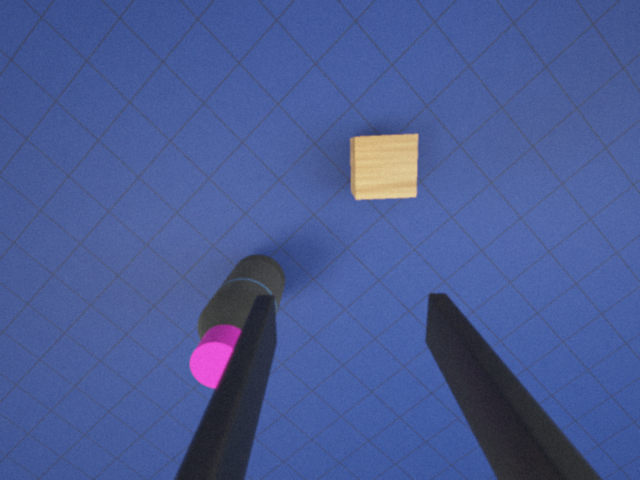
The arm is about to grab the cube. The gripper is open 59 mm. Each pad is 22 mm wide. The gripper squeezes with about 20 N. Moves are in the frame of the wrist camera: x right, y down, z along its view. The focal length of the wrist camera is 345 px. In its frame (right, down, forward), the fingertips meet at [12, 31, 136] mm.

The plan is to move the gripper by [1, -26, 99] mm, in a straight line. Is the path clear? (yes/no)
yes

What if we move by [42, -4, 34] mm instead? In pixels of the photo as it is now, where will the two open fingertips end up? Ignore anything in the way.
[370, 294] and [490, 292]

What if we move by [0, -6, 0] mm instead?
[277, 303] and [426, 301]

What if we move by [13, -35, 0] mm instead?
[309, 229] and [458, 227]

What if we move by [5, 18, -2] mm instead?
[288, 366] and [441, 365]

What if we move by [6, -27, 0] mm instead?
[291, 250] and [440, 248]

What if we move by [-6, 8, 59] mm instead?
[278, 310] and [383, 309]

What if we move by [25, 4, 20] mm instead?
[336, 318] and [466, 317]

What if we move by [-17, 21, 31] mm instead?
[249, 347] and [371, 347]
